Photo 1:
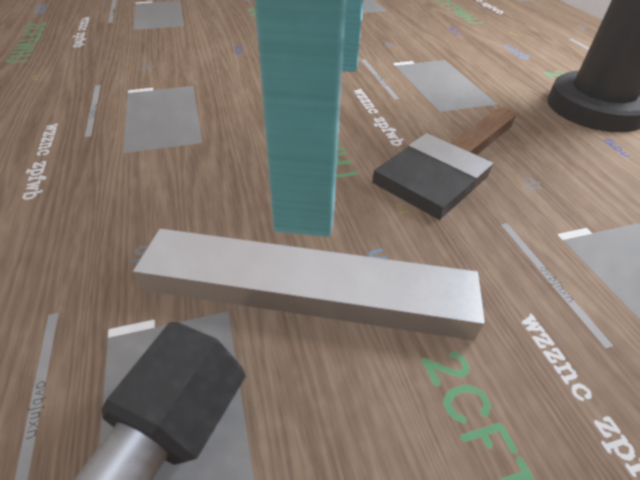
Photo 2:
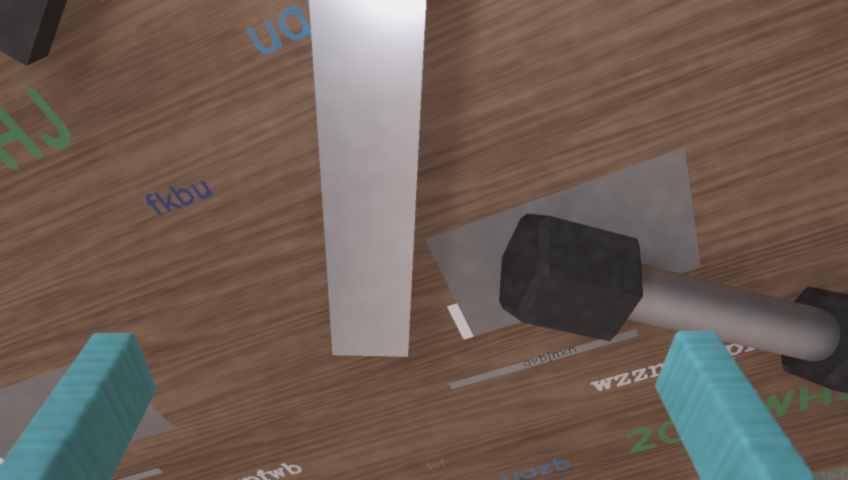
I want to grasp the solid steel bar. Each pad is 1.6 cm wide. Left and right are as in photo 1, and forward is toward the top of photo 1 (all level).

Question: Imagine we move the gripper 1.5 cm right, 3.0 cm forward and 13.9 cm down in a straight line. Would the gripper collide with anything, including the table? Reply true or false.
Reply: true
